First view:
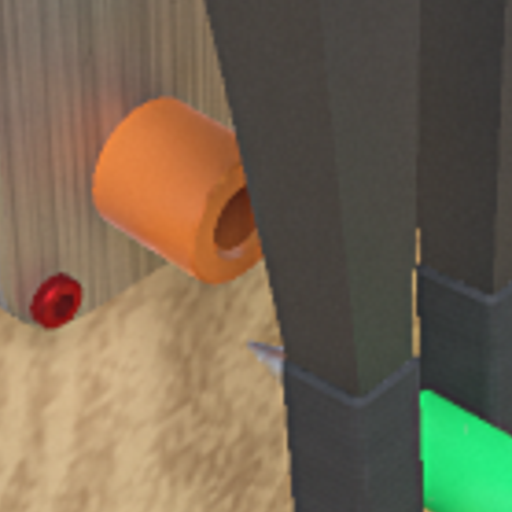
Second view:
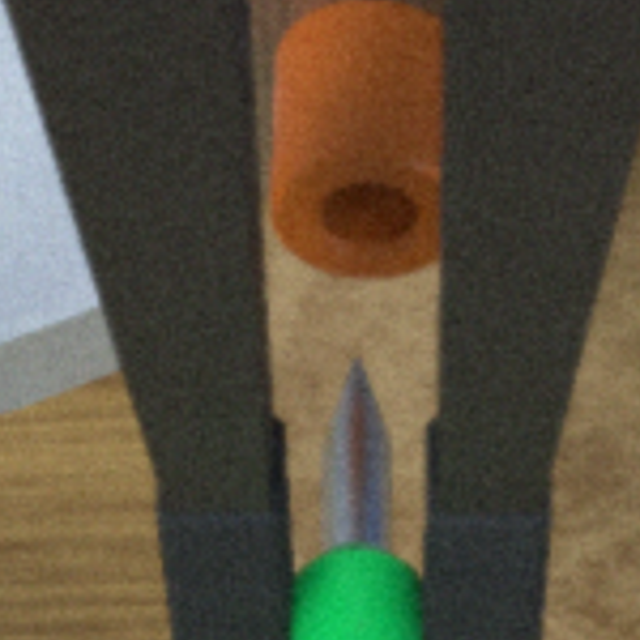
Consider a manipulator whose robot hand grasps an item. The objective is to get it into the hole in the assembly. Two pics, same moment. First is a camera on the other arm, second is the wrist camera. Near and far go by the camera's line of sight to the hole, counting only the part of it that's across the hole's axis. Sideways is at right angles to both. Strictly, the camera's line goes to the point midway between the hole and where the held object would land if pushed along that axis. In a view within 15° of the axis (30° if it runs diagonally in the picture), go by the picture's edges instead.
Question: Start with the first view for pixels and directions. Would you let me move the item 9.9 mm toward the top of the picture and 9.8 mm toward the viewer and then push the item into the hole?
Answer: Not yet. Tilt the item's rear end 2.1° toward the bottom of the picture, pivoting on its tip. Then make that move, and slide it straight in.
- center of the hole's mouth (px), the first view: (243, 220)
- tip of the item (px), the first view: (249, 344)
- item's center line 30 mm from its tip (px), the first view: (490, 486)
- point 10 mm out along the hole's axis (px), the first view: (319, 266)
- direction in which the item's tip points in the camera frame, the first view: [-0.76, -0.34, 0.55]
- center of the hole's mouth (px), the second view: (368, 221)
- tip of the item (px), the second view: (356, 360)
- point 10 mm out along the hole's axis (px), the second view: (367, 337)
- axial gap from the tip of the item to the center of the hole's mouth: 2.1 mm
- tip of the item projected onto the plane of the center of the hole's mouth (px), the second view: (357, 338)
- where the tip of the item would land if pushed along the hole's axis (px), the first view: (235, 334)
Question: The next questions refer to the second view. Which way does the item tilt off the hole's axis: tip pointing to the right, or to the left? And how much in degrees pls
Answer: left, 0.9°
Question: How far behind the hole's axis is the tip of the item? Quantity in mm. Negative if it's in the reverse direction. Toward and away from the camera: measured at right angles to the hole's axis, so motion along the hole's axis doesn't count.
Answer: +14.0
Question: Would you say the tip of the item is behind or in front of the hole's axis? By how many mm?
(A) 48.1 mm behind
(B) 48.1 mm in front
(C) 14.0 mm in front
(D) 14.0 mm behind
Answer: D
